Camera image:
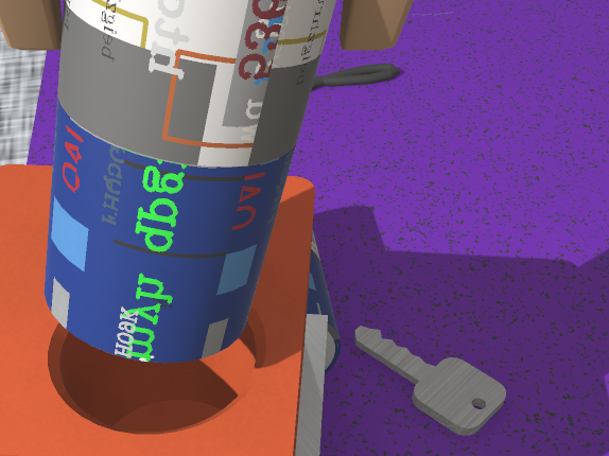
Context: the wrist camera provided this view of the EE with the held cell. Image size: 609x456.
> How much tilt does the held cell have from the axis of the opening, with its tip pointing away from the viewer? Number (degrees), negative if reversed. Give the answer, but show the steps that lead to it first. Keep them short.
If it were straight, the held cell would be seen about 46° from end-on
It's seen about 55° from end-on
Its top leans 55 - 46 = 9° away from the viewer, so its tip points toward the viewer
Final answer: -9
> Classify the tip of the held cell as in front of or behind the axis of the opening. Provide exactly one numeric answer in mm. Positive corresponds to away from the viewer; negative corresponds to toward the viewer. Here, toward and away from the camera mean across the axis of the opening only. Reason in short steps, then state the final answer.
Tip at (147, 298), opening at (156, 345)
Gap along the axis ≈ 9.8 mm
Pushed straight in, it lands at (153, 339)
Its miss has a component of 6.5 px away from the viewer
Scale that way ≈ 4.31 px/mm
Offset = 6.5 / 4.31 = 1.5 mm
Final answer: 1.5
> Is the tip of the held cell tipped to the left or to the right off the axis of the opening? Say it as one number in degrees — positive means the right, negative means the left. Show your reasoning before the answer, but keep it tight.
Tip at (147, 298)
30 mm back along its center line: (178, 121)
If it were straight, that would be at (123, 136)
The difference has a component of 57.2 px to the right
At about 7.41 px/mm, that's 57.2 / 7.41 = 7.7 mm
Its top leans asin(7.7 / 30) = 15° that way, so its tip points to the left
Final answer: -15
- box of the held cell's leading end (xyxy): [44, 243, 246, 364]
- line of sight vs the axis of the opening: 42 deg
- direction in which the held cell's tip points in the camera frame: [-0.18, 0.75, 0.64]
